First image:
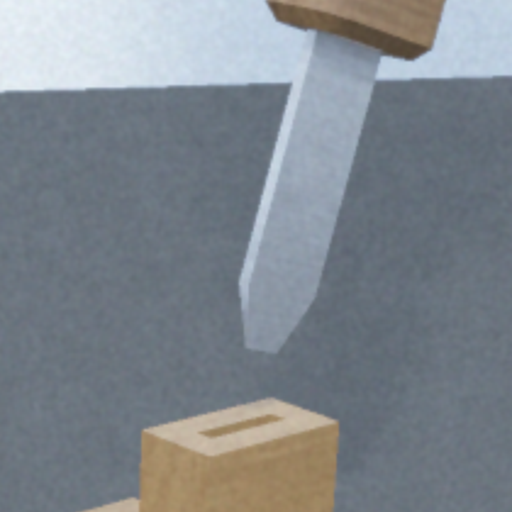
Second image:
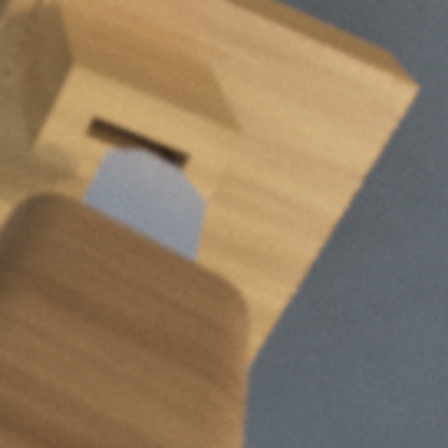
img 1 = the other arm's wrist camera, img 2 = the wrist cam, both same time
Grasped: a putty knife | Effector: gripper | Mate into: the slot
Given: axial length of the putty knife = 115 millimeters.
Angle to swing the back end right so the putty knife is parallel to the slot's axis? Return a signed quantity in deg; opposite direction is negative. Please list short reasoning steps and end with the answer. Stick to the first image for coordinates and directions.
Tip at [261, 350]
30 mm back along its center line: [323, 123]
If it were straight, that would be at [273, 119]
The difference has a component of 50.3 px right
At about 7.93 px/mm, that's 50.3 / 7.93 = 6.3 mm
Its back end leans asin(6.3 / 30) = 12° that way, so its tip points left
So: -12
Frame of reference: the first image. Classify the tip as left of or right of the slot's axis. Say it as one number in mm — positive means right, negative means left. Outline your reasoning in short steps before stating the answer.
Tip at [261, 350], slot at [241, 425]
Gap along the axis ≈ 11.1 mm
Pushed straight in, it lands at [257, 431]
Its miss has a component of 15.5 px right
Scale that way ≈ 7.53 px/mm
Offset = 15.5 / 7.53 = 2.1 mm
So: 2.1
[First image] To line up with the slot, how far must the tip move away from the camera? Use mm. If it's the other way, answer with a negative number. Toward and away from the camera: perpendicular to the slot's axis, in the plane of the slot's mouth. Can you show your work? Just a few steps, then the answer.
The first image: tip at [261, 350], slot at [241, 425]
The second image: tip at [160, 162], slot at [137, 145]
Let g be the gap along the axis, d the offset away from the first image's camera, and s the offset to the right in the first image
s ≈ 2.1 mm
In the first image it looks 10.0 mm out along the axis: 0.95 g + 0.31 d = 10.0
In the second image it looks 1.9 mm across the axis (right is positive): -1.0 d - 0.04 s = 1.9
Solving: g = 11.2 mm, d = -2.0 mm
So: 2.0
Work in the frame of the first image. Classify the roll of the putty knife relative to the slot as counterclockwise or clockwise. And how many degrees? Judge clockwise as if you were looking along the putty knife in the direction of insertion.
clockwise, 1°
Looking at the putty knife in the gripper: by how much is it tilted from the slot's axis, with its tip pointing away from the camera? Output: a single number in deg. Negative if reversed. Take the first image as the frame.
-10
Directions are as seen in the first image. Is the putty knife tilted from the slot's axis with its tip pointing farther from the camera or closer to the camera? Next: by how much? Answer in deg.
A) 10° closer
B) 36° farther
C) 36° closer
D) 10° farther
A
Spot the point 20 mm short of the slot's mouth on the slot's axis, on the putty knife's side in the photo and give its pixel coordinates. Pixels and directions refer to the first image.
[249, 279]
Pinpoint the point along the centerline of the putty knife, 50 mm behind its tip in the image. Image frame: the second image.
[104, 334]
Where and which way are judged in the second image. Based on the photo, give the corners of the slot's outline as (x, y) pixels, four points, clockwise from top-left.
[93, 115], [191, 154], [180, 173], [83, 135]
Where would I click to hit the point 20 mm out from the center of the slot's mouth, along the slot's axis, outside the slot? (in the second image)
[160, 217]
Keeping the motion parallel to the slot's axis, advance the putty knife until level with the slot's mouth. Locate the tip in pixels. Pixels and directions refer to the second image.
[147, 125]
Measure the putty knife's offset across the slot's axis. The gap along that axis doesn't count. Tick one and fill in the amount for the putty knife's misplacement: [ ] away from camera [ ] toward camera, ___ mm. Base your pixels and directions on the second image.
Toward camera, 2.1 mm
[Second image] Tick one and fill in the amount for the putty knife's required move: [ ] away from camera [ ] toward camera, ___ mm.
Away from camera, 2.1 mm
